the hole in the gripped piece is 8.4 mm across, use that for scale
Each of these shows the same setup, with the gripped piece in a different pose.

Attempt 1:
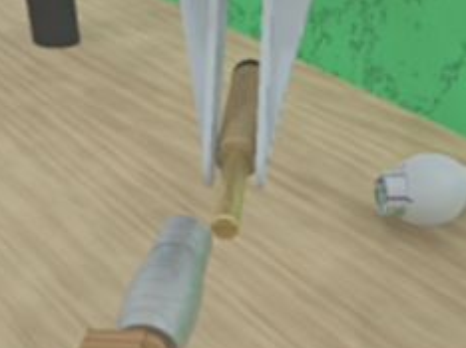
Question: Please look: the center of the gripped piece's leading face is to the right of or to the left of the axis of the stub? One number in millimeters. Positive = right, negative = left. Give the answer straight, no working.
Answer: -9.3

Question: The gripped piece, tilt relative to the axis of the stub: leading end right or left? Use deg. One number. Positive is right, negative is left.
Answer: 3
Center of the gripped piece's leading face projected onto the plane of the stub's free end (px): [188, 228]

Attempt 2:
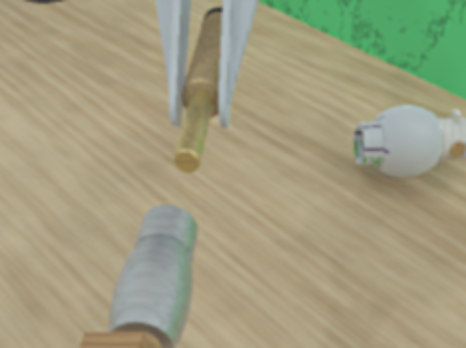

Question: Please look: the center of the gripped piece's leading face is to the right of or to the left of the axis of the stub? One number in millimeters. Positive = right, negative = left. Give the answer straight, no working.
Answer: 0.0

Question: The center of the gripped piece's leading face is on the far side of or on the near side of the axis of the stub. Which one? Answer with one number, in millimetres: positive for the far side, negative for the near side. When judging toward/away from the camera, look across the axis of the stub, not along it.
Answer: 0.0

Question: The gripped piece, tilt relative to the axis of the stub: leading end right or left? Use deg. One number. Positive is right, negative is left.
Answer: 0
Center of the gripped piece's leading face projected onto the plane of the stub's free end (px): [186, 162]

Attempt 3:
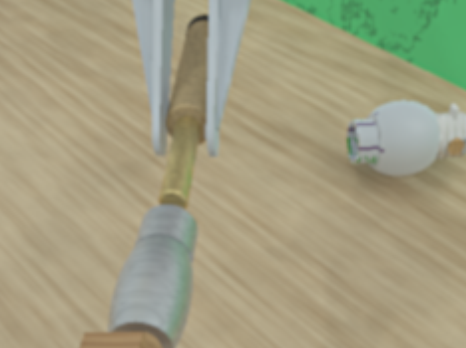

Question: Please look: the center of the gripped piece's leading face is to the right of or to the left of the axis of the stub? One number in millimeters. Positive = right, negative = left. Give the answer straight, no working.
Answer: 0.5

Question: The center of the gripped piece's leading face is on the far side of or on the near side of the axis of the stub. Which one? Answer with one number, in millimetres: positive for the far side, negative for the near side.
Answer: 1.3

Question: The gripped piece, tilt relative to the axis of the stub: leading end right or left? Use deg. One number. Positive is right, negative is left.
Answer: 2
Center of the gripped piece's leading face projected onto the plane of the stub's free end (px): [174, 207]
